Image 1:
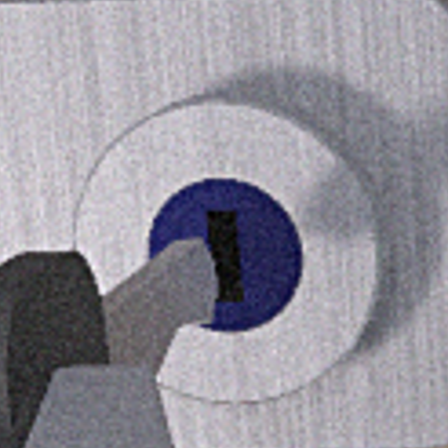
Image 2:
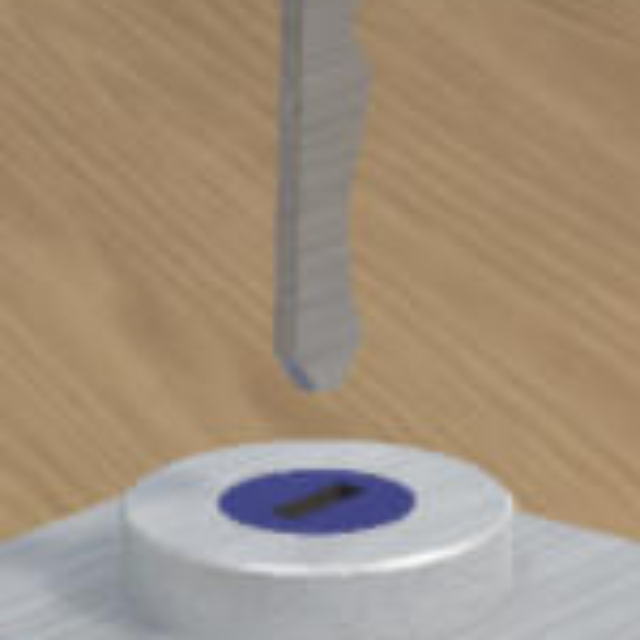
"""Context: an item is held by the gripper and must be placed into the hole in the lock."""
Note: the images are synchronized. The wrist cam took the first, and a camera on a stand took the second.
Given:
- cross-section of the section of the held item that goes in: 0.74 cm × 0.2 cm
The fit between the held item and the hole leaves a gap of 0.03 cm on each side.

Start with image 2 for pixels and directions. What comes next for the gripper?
It's lined up and straight, so slide it straight in.
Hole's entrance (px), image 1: [225, 256]
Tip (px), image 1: [203, 277]
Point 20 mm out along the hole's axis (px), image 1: [165, 308]
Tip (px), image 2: [319, 386]
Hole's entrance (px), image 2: [317, 501]
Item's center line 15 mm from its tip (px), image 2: [324, 176]
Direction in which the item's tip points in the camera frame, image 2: [-0.07, 0.97, 0.22]
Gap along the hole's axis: 0.0082 m
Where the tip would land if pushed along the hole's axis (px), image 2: [317, 501]
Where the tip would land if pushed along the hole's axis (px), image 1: [226, 257]
